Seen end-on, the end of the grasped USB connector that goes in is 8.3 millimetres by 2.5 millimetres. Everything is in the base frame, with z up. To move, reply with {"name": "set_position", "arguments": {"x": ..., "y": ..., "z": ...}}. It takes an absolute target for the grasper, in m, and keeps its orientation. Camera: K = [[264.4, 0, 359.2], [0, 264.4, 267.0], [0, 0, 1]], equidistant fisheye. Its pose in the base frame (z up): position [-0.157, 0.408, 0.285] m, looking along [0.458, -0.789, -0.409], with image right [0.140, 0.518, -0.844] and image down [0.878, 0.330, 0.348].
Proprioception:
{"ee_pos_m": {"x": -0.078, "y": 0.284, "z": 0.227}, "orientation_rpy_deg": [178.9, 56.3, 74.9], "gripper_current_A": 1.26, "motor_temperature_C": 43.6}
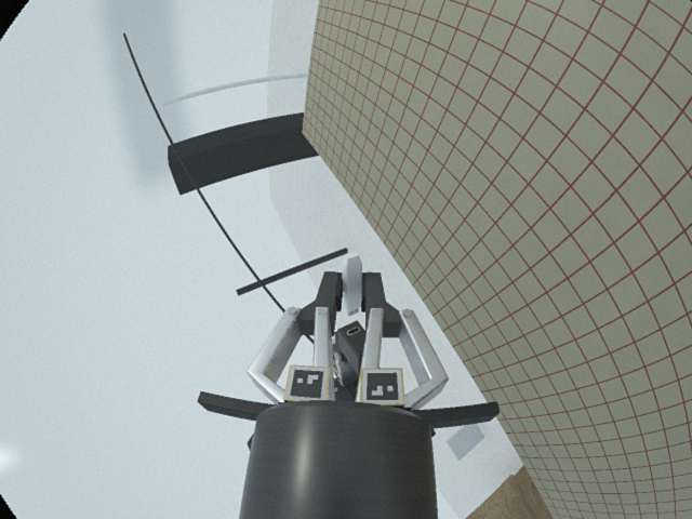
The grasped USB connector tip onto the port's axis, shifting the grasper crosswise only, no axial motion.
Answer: {"name": "set_position", "arguments": {"x": -0.078, "y": 0.282, "z": 0.226}}
